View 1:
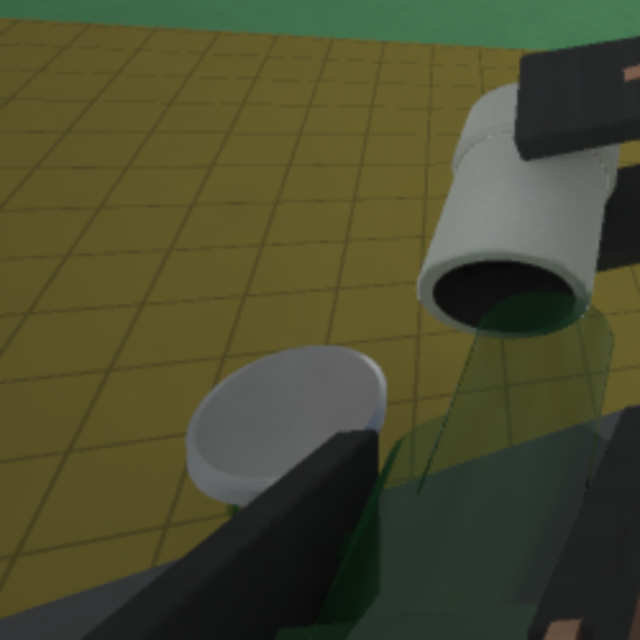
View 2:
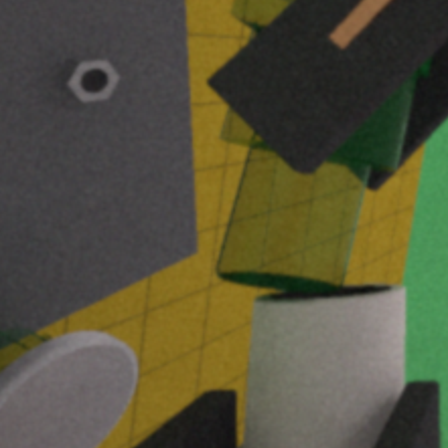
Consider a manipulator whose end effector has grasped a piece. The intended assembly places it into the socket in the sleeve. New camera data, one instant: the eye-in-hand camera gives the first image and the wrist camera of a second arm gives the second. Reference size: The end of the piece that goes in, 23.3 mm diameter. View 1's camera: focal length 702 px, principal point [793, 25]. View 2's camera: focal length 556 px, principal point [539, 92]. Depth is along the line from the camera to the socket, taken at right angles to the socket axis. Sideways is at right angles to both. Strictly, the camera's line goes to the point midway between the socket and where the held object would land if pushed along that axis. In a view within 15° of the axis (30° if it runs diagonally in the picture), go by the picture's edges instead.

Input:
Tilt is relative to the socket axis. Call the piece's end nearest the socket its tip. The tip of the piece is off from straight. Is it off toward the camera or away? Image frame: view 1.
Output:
away
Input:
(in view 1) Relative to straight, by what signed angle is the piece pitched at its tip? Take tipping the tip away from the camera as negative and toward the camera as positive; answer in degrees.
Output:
-10°
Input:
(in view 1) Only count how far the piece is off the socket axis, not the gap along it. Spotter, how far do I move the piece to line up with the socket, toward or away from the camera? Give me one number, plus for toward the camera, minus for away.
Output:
+5.7 mm
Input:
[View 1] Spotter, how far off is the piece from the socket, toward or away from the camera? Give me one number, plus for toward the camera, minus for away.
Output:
-5.7 mm
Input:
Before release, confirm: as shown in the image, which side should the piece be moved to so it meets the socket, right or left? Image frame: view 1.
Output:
Left
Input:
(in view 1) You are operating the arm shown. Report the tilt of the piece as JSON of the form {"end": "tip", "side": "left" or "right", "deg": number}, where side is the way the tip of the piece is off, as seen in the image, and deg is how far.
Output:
{"end": "tip", "side": "right", "deg": 4}
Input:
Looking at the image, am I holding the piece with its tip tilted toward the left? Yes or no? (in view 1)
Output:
No
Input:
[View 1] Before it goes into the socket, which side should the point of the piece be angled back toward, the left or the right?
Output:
It should be angled back toward the left.
